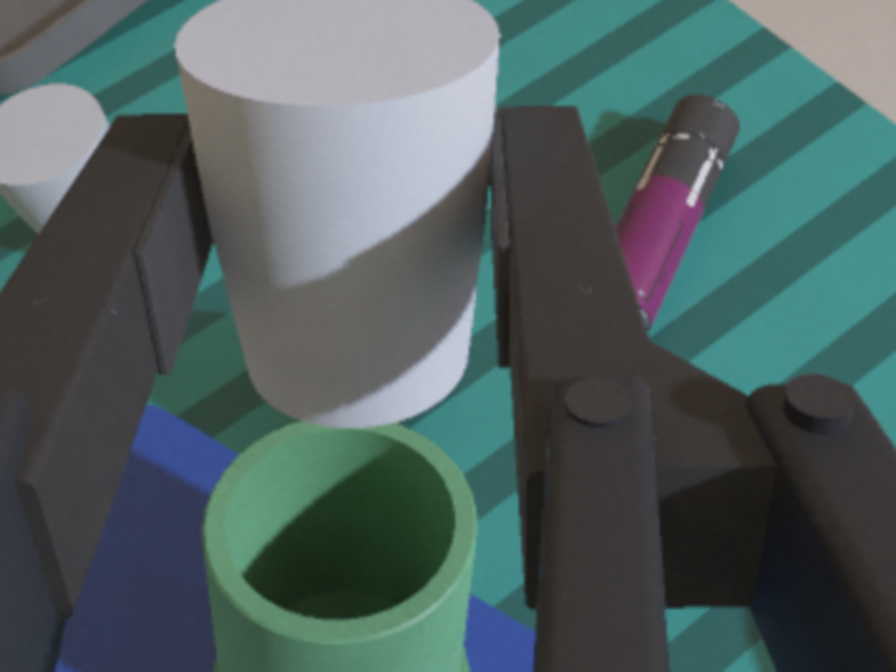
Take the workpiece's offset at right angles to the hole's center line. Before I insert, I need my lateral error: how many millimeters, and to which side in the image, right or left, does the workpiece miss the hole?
2.0 mm, right
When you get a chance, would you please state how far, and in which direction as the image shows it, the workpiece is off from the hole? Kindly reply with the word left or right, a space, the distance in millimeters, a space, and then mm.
right 2.0 mm
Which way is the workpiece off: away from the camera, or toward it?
away
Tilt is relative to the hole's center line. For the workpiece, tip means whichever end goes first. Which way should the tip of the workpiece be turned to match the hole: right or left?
Left
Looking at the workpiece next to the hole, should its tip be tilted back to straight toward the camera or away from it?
Its tip should be tilted back away from the camera.
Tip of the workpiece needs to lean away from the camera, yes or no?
Yes
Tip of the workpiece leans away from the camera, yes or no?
No
